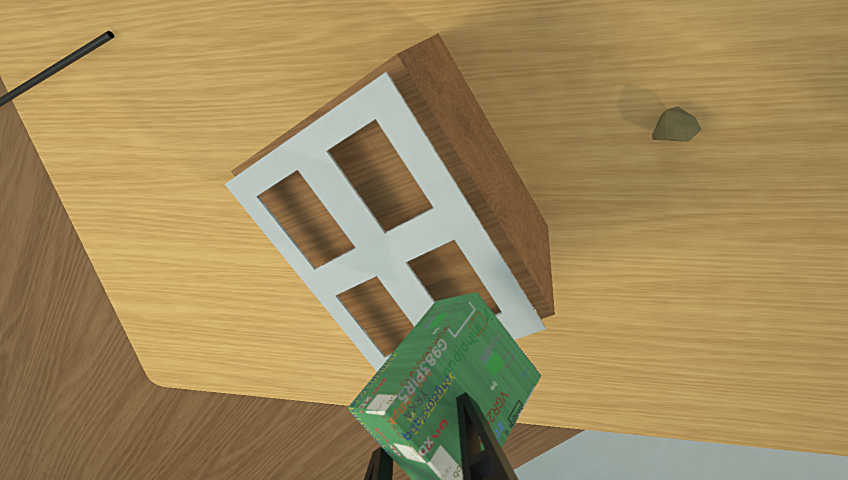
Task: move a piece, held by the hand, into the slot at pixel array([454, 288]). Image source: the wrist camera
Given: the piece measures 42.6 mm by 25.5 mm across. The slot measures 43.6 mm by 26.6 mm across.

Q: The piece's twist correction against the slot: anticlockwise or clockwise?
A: The twist correction is clockwise.

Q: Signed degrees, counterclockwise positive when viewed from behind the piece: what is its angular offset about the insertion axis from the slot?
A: +7

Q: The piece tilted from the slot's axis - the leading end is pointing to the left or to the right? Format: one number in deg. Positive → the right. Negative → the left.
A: 22

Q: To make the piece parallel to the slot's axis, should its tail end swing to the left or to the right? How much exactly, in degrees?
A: right, 22 degrees

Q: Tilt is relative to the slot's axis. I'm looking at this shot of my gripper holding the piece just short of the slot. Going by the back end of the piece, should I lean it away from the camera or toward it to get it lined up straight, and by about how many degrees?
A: Toward the camera, 17°

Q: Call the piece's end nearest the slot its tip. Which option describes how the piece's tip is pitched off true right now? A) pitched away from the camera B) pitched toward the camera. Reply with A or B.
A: B

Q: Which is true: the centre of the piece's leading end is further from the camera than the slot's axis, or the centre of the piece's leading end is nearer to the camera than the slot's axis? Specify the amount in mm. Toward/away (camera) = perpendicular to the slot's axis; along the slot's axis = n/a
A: nearer, 2.6 mm

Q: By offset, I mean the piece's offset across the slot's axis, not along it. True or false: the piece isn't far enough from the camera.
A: True

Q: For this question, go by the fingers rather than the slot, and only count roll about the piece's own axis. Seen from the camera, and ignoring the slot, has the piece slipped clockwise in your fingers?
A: Yes

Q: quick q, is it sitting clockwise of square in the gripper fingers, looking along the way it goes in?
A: yes

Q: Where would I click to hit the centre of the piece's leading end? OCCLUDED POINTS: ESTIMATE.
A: [487, 335]

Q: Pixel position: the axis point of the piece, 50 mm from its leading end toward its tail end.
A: [414, 442]

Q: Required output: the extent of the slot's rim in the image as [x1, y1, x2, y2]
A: [405, 239, 502, 331]

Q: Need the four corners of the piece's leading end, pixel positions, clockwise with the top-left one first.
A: [439, 301], [477, 292], [539, 372], [496, 373]

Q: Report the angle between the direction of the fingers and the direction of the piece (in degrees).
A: 41 degrees

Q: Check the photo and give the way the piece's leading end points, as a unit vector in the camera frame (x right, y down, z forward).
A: [0.57, -0.59, 0.58]

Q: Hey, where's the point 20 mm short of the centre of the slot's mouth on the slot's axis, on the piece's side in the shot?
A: [447, 314]

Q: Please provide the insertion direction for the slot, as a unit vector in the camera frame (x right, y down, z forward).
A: [0.20, -0.47, 0.86]

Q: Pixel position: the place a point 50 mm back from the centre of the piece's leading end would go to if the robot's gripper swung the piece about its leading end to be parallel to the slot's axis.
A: [475, 443]

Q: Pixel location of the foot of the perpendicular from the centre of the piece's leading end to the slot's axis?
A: [443, 331]

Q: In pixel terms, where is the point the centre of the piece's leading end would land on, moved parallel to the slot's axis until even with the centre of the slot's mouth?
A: [493, 290]
